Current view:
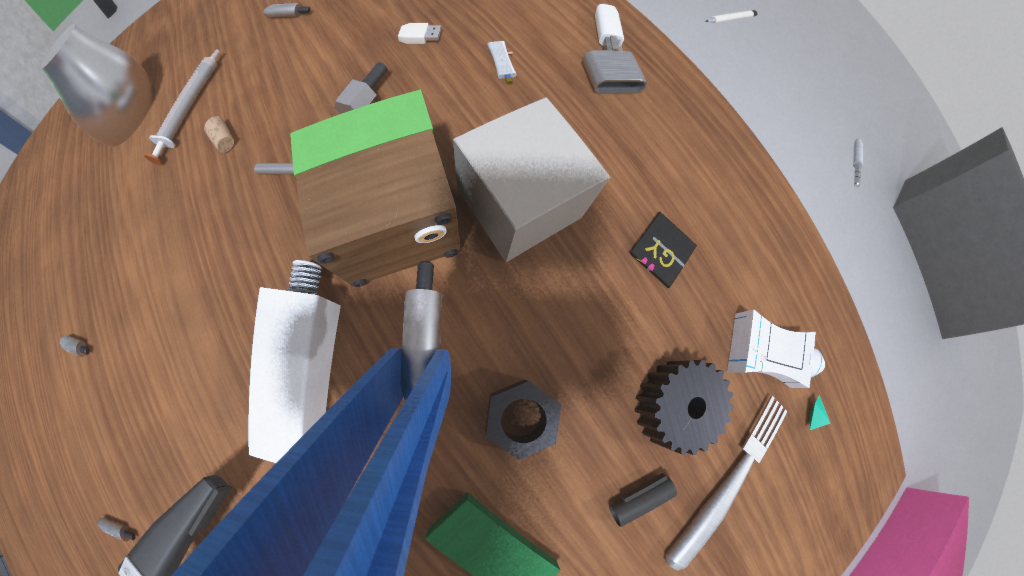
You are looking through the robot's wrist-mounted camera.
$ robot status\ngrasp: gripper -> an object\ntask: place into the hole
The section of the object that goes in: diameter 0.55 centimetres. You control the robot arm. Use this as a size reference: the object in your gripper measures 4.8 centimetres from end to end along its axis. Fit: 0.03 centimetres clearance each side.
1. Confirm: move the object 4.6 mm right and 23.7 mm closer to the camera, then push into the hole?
Not yet. That move goes the wrong way. Tilt the object's rear end 20 degrees right and 5 degrees farther from the camera, pivoting on its tip. Move the object 4.6 mm right and 23.7 mm farther from the camera. Then push it straight in.
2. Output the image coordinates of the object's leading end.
(426, 262)
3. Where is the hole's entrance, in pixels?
(431, 236)
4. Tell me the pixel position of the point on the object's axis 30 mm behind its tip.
(420, 352)
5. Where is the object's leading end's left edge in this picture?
(420, 262)
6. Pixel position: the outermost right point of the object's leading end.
(431, 262)
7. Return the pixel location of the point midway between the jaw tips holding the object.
(424, 366)
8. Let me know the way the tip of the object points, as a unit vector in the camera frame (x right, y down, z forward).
[0.00, -0.96, 0.28]
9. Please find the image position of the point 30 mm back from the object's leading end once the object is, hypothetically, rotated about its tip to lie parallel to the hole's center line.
(452, 348)
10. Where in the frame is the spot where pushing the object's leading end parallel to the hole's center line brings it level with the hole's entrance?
(413, 217)
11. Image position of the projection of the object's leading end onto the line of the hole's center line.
(443, 275)
